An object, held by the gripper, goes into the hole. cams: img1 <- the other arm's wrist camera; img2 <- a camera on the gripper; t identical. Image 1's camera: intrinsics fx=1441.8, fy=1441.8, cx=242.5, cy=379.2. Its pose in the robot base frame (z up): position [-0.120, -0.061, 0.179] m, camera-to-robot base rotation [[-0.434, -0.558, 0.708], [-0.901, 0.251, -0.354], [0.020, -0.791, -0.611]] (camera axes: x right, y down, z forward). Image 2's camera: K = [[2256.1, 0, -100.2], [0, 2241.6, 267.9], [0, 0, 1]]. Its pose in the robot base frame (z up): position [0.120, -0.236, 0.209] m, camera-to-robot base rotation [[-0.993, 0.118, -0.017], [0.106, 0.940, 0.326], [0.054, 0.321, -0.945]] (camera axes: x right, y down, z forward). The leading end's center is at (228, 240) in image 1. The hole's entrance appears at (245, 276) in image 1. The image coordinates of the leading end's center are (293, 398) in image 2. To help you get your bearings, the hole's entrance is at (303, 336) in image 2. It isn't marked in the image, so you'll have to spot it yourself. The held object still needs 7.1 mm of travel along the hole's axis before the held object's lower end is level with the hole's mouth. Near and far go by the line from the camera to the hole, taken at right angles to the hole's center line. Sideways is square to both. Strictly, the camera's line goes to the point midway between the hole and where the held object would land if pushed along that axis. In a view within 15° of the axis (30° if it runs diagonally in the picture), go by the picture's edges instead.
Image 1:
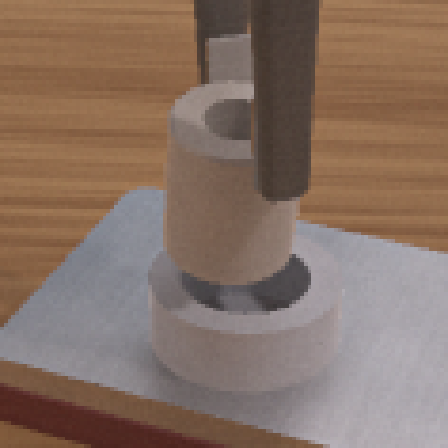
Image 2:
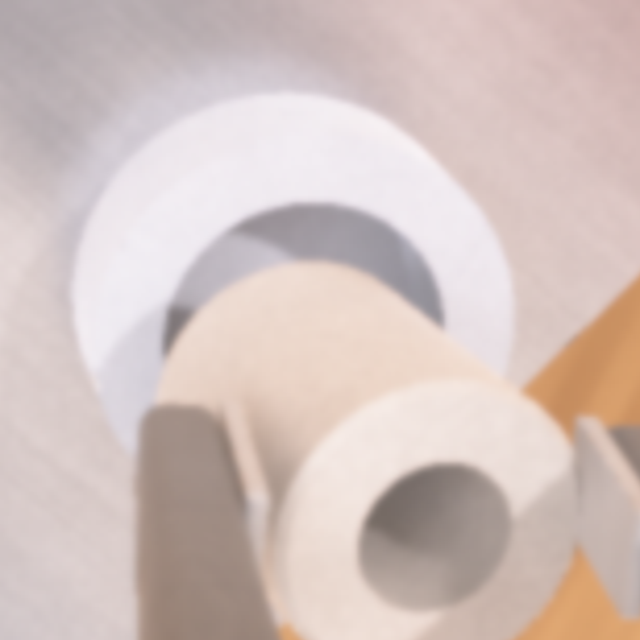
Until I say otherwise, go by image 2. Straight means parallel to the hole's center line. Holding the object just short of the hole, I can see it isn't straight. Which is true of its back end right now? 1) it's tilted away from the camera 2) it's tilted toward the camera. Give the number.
1
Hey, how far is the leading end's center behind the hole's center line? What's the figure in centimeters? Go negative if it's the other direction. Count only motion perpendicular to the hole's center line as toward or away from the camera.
0.11
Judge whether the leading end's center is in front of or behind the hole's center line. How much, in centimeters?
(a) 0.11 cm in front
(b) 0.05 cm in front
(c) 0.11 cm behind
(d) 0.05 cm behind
c
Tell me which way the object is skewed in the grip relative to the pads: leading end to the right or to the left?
Left
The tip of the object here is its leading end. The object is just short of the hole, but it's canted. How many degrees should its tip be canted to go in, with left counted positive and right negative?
-8°
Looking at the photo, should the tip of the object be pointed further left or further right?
It should be pointed further right.
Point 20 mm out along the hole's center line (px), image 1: (248, 183)
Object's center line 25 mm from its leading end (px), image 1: (237, 131)
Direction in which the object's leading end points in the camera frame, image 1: [-0.07, 0.69, 0.72]
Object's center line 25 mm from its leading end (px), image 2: (419, 523)
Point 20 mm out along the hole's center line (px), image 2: (360, 425)
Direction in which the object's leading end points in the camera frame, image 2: [-0.21, -0.32, 0.92]
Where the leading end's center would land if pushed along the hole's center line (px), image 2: (275, 367)
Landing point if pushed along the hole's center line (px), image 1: (227, 272)
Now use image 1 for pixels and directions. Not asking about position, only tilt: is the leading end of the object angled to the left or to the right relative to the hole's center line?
Left
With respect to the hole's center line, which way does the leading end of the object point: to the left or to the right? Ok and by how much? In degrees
Left, 3 degrees
